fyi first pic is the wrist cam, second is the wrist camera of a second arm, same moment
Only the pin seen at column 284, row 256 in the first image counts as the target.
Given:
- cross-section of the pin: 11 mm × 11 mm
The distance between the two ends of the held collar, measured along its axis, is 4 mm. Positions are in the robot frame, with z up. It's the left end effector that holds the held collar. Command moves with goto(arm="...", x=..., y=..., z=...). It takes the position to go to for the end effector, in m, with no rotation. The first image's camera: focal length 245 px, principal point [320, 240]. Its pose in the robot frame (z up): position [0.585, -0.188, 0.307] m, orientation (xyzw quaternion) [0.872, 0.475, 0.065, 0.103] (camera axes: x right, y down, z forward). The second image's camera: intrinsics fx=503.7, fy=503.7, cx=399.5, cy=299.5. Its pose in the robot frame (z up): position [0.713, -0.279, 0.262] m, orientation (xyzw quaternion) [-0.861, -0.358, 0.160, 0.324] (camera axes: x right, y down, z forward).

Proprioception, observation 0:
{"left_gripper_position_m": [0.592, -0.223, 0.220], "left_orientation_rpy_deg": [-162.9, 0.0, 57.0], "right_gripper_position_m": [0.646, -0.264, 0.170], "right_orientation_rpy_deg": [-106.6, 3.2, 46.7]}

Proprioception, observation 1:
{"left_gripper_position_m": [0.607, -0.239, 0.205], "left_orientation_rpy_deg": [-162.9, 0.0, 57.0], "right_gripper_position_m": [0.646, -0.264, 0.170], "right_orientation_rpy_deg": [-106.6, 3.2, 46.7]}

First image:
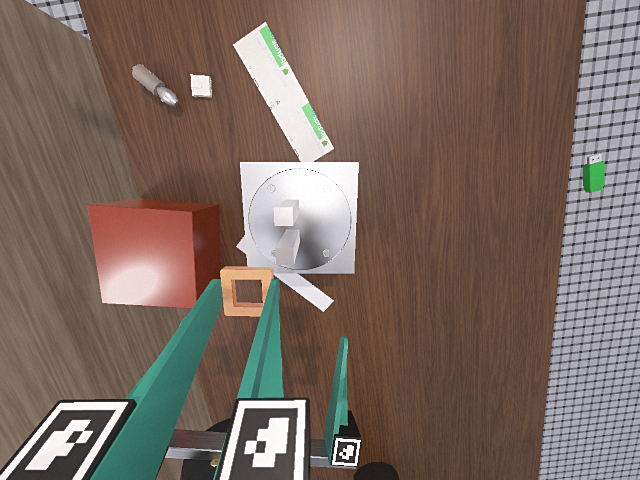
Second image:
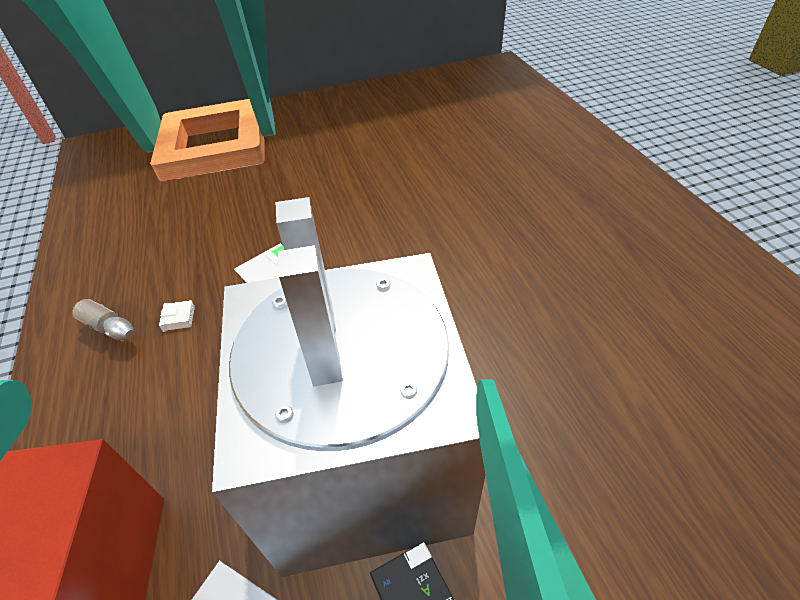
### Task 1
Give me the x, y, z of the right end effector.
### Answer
[0.646, -0.264, 0.170]
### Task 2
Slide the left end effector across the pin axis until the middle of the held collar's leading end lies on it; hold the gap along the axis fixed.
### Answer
goto(arm="left", x=0.611, y=-0.229, z=0.205)
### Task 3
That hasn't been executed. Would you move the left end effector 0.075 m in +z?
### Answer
goto(arm="left", x=0.607, y=-0.239, z=0.280)
